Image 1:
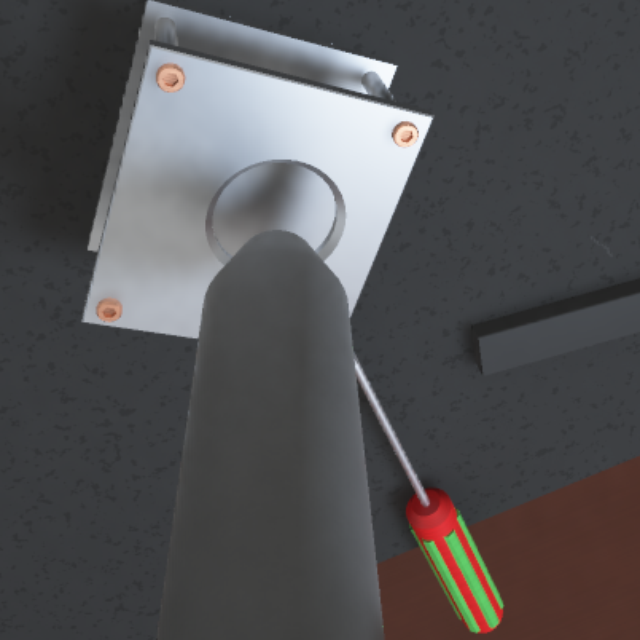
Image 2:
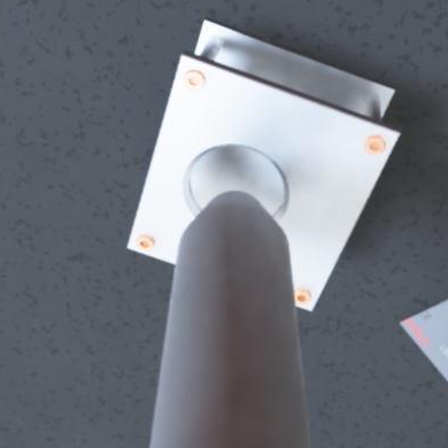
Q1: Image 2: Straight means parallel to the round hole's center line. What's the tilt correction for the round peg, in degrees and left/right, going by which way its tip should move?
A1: 8.5° right

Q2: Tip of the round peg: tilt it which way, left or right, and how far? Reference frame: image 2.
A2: 8.5° to the right

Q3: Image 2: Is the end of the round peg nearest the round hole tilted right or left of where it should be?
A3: left

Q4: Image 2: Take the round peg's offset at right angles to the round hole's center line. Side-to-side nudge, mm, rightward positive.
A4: -2 mm

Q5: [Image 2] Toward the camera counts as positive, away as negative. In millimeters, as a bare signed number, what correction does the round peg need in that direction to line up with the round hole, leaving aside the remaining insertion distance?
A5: -2

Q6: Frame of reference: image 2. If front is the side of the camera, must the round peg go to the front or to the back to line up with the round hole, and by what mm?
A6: To the back, 2 mm.
